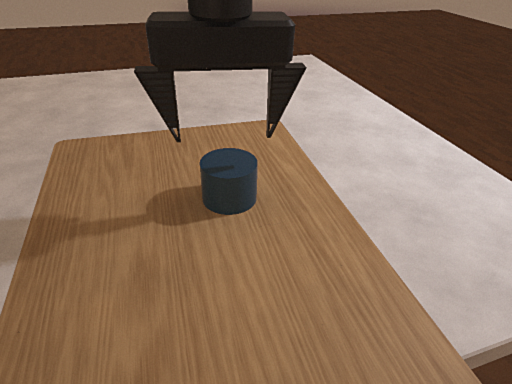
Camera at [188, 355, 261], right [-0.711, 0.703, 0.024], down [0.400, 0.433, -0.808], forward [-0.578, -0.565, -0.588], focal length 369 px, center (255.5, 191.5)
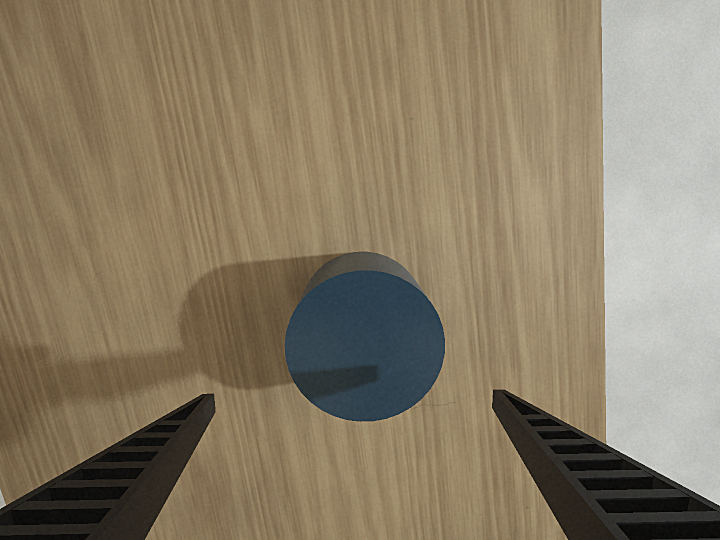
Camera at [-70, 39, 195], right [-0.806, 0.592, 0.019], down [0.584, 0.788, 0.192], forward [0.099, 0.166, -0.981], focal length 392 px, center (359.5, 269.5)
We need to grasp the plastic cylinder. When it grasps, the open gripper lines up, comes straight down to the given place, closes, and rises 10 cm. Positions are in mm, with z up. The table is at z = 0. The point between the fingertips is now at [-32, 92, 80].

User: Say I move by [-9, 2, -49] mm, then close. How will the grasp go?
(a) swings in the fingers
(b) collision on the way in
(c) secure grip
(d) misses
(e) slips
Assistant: c

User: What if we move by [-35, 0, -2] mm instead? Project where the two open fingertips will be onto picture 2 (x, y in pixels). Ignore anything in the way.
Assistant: [301, 339] and [582, 335]

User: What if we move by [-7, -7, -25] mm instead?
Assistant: [239, 343] and [475, 340]

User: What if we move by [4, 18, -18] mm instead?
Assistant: [254, 417] and [492, 413]

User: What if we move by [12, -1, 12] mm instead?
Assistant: [167, 442] and [471, 437]

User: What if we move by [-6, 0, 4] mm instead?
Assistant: [223, 400] and [512, 395]

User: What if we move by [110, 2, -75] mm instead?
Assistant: [107, 444] and [274, 441]

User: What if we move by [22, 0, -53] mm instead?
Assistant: [216, 369] and [411, 366]
